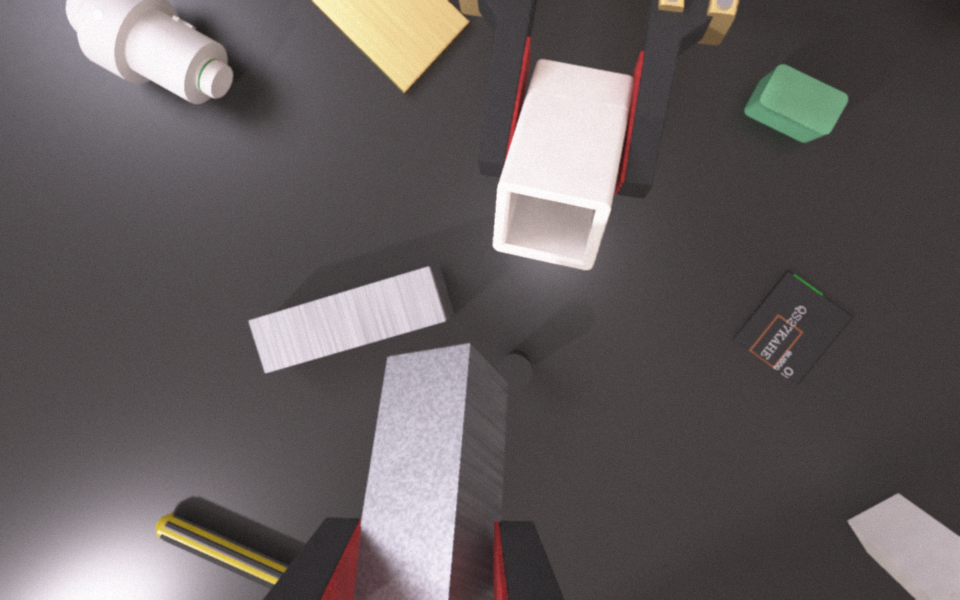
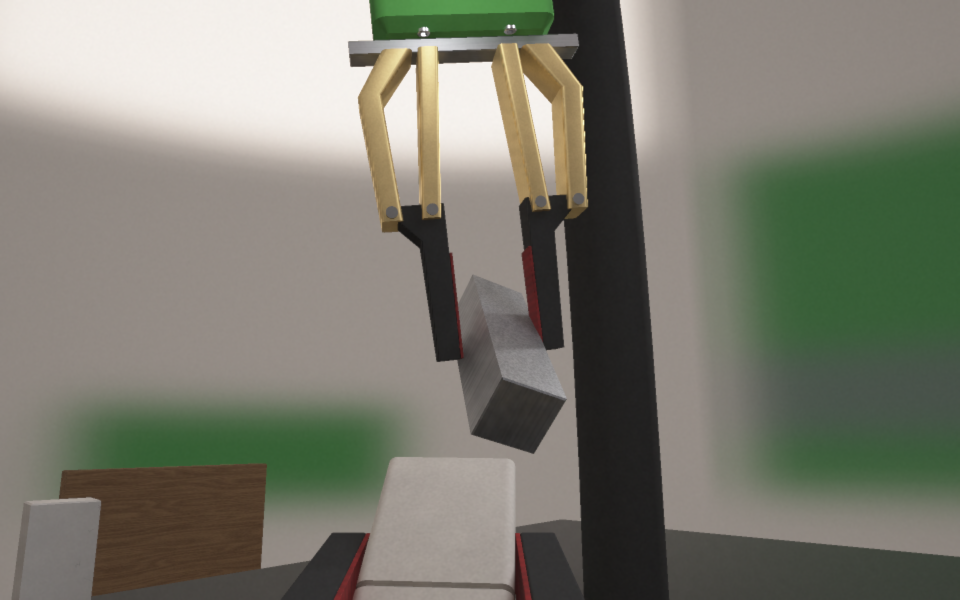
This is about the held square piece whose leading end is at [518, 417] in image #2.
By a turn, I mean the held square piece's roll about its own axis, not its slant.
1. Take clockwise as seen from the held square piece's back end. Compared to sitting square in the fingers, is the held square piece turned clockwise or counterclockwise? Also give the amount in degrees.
counterclockwise, 26°

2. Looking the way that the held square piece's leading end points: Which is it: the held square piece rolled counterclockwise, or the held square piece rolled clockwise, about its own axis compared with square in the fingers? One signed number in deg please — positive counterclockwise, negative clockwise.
26

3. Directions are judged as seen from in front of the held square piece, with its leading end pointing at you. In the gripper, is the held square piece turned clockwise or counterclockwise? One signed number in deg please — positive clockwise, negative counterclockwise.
26

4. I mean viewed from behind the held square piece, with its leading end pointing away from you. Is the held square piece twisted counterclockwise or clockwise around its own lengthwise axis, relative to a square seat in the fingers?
counterclockwise
